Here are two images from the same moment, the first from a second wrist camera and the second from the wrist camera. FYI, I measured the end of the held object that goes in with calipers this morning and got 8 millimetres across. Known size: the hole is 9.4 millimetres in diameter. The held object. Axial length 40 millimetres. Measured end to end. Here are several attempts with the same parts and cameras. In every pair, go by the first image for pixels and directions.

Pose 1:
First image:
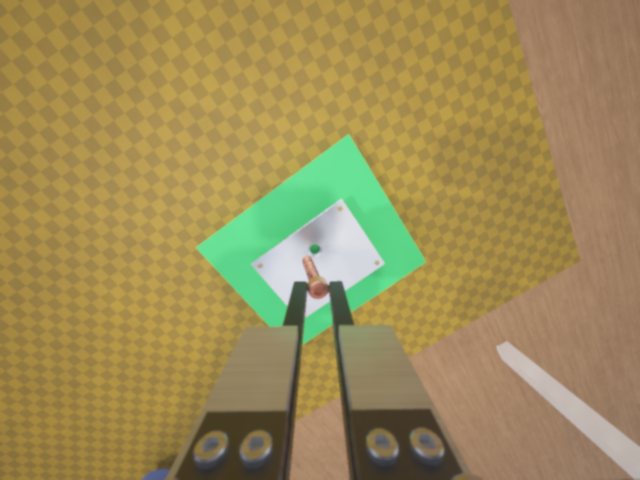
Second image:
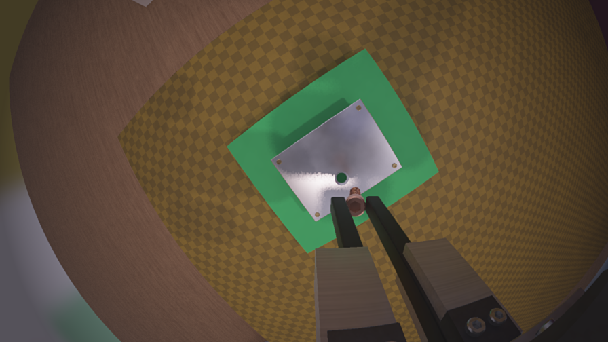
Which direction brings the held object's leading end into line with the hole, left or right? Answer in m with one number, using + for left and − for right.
-0.0076
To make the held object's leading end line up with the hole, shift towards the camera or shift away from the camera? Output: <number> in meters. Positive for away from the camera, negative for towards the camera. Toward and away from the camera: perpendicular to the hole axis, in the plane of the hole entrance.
+0.0032
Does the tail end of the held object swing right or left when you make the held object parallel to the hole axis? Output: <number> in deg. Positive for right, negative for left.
-7
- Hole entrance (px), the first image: (315, 249)
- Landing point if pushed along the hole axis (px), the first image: (305, 247)

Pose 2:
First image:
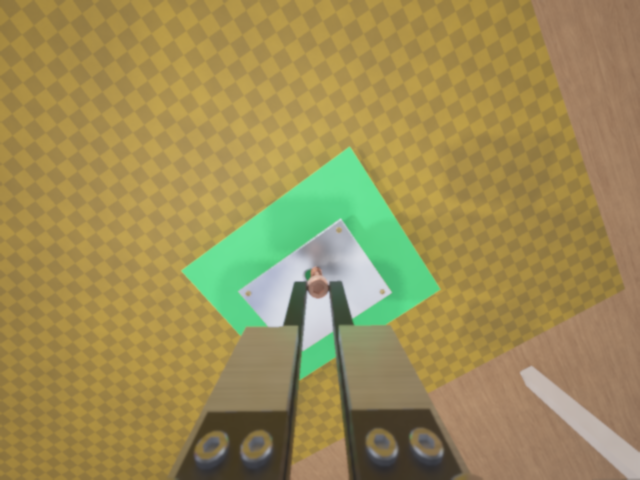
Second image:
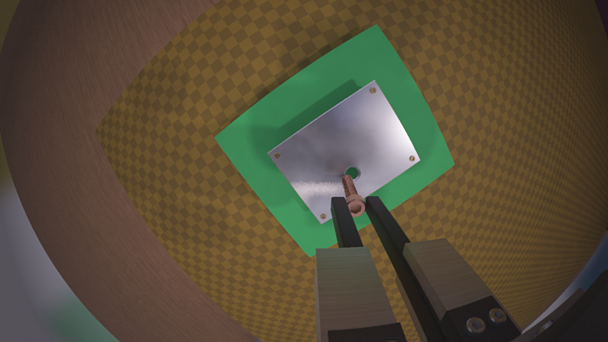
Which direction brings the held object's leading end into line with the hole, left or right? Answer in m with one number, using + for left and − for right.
+0.0042
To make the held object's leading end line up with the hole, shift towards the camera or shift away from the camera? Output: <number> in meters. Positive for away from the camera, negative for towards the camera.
+0.0037
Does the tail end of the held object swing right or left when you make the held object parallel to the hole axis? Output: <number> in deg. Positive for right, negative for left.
0
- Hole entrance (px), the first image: (310, 276)
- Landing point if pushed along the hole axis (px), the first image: (316, 271)

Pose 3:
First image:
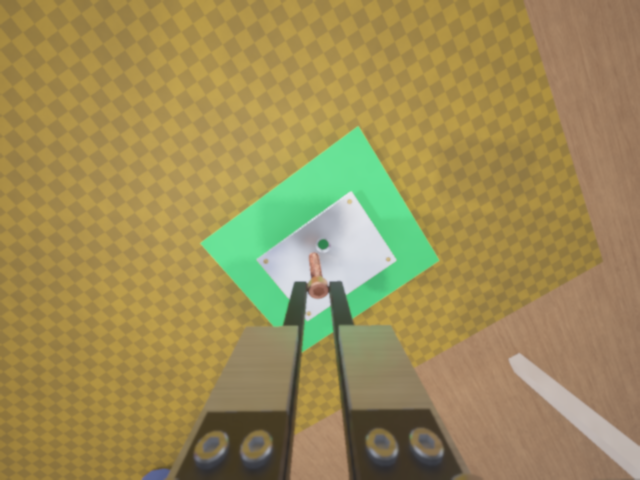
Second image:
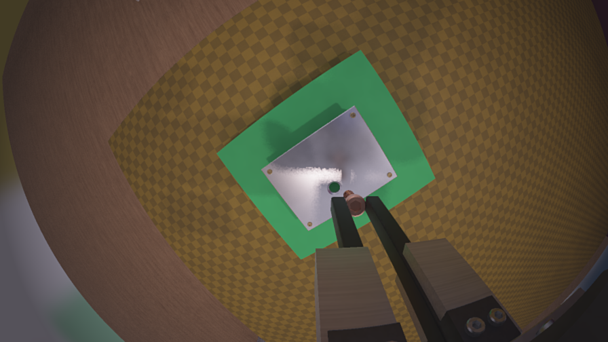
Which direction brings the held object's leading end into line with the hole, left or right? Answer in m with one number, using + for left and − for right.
-0.0093
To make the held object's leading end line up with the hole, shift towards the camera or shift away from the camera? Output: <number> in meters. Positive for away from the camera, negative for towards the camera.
-0.0006
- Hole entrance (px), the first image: (323, 245)
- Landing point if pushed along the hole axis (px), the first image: (312, 248)

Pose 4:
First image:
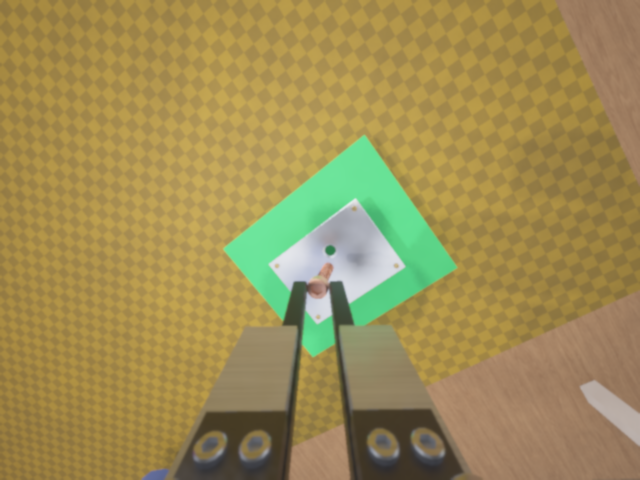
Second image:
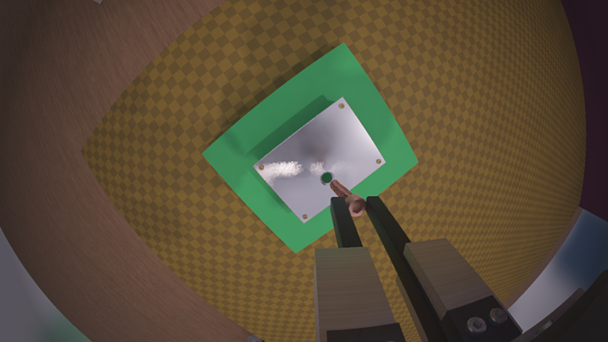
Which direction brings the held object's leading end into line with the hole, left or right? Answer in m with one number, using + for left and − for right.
+0.0010
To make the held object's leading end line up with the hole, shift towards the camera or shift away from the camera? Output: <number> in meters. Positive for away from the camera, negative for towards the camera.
-0.0050
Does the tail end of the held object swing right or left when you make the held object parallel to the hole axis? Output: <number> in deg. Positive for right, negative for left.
+6
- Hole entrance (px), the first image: (330, 251)
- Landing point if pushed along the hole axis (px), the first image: (330, 256)

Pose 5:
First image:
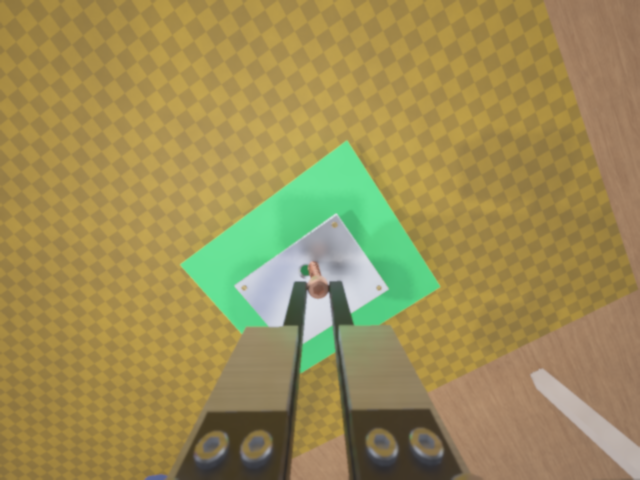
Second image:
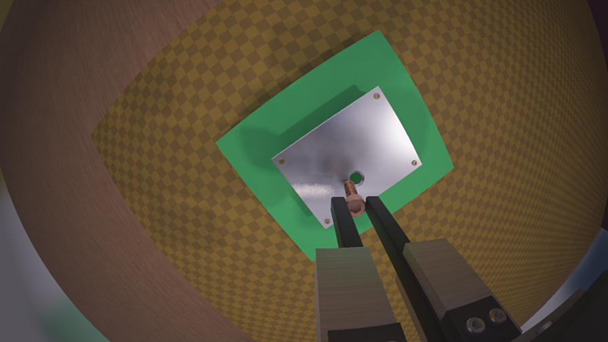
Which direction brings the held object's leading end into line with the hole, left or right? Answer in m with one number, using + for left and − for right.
+0.0049
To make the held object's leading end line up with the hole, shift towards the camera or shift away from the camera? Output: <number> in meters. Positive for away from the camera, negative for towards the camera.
+0.0048
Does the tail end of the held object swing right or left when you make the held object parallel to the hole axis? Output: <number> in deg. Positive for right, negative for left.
-5
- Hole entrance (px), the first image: (306, 271)
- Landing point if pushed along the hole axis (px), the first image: (313, 265)

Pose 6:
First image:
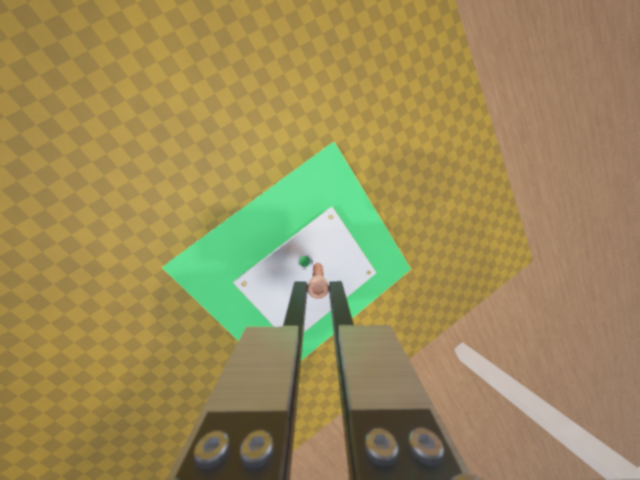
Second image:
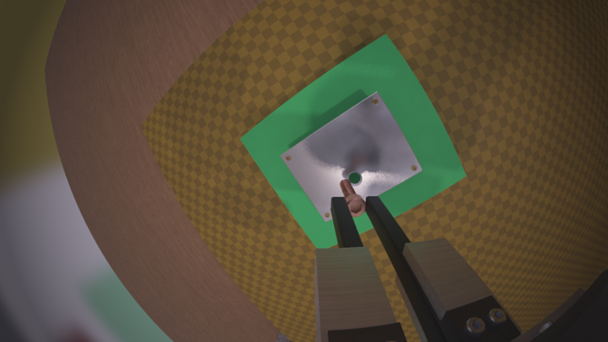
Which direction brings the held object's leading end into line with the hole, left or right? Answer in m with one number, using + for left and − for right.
+0.0064
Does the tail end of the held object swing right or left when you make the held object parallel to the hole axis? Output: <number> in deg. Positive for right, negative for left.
+15
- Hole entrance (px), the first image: (305, 262)
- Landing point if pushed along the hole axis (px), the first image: (313, 262)
